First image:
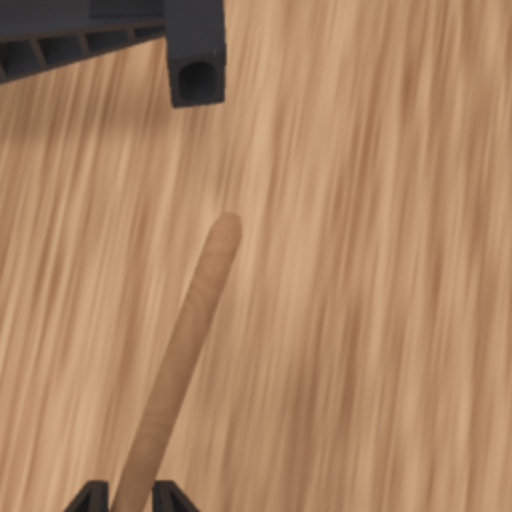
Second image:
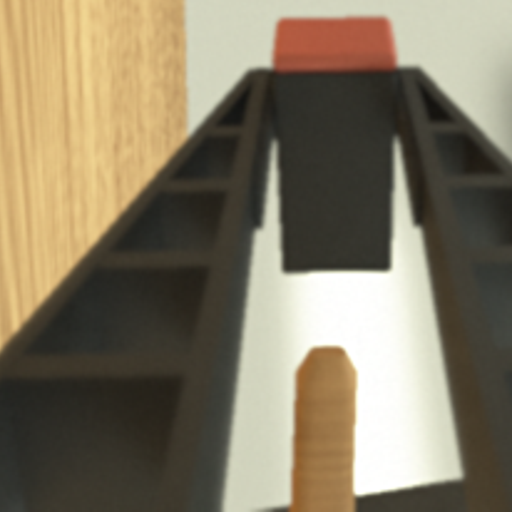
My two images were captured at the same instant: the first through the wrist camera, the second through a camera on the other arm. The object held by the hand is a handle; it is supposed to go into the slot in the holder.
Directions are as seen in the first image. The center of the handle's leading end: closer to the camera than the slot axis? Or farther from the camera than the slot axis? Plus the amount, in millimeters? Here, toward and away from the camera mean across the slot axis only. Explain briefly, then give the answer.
The first image: leading end at [230, 218], slot at [197, 82]
The second image: leading end at [327, 350], slot at [336, 245]
Let g be the gap along the axis, d the offset away from the first image's camera, and s the offset to the right in the first image
s ≈ 5.3 mm
In the first image it looks 25.6 mm out along the axis: 0.81 g + 0.59 d - 0.01 s = 25.6
In the second image it looks -1.7 mm across the axis (right is positive): -1.0 d + 0.02 s = -1.7
Solving: g = 30.4 mm, d = 1.8 mm
Answer: farther, 1.8 mm
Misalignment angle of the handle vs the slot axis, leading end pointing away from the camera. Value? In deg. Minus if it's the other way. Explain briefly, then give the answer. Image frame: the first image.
If it were straight, the handle would be seen about 67° from end-on
It's seen about 70° from end-on
Its tail end leans 70 - 67 = 3° farther from the camera, so its leading end points closer to the camera
Answer: -3
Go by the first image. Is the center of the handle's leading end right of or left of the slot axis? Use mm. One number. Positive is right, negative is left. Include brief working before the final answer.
Leading end at [230, 218], slot at [197, 82]
Gap along the axis ≈ 30.3 mm
Pushed straight in, it lands at [222, 84]
Its miss has a component of 25.4 px right
Scale that way ≈ 4.79 px/mm
Offset = 25.4 / 4.79 = 5.3 mm
Answer: +5.3
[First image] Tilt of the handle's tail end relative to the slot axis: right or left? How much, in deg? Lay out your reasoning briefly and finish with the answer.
Leading end at [230, 218]
50 mm back along its center line: [147, 451]
If it were straight, that would be at [245, 469]
The difference has a component of 97.9 px left
At about 5.2 px/mm, that's 97.9 / 5.2 = 18.8 mm
Its tail end leans asin(18.8 / 50) = 22° that way, so its leading end points right
Answer: left, 22 degrees
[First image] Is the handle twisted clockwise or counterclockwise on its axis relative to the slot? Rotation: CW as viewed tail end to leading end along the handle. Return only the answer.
clockwise
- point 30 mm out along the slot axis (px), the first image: [203, 215]
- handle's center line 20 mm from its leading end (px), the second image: [323, 461]
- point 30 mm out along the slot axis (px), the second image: [337, 377]
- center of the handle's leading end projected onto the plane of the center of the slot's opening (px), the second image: [325, 220]
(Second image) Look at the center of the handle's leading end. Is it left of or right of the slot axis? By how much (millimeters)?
left, 1.7 mm
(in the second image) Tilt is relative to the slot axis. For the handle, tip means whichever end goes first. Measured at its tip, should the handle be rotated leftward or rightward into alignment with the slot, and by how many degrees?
Leftward, 3°
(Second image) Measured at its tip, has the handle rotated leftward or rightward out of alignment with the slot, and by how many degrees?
Rightward, 3°
